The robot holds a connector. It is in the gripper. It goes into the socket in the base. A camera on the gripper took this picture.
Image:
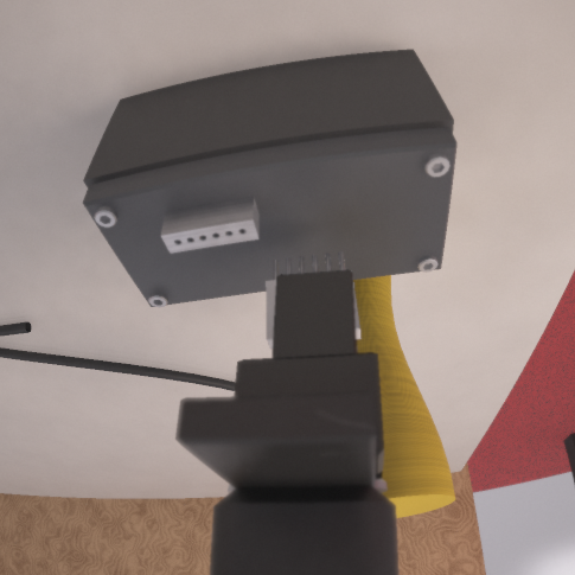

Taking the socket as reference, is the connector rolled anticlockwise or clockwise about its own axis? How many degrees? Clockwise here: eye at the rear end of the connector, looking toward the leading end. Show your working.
Across its leading end, its midline runs from (274, 261) to (342, 252)
Matched to the socket, that would run from (274, 261) to (342, 252)
So it's rolled about 0°
=> 0°

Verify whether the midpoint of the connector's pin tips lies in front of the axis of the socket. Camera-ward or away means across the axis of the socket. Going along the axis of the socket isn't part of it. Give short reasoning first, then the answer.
Leading end at (308, 256), socket at (209, 237)
Gap along the axis ≈ 1.4 mm
Pushed straight in, it lands at (307, 252)
Its miss has a component of 15.7 px away from the viewer
Scale that way ≈ 2.58 px/mm
Offset = 15.7 / 2.58 = 6.1 mm
=> No

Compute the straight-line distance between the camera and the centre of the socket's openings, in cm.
12.1 cm

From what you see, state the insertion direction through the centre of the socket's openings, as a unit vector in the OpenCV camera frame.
[-0.07, -0.83, 0.56]

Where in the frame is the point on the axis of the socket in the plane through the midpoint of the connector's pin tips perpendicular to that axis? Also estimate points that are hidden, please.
(209, 241)
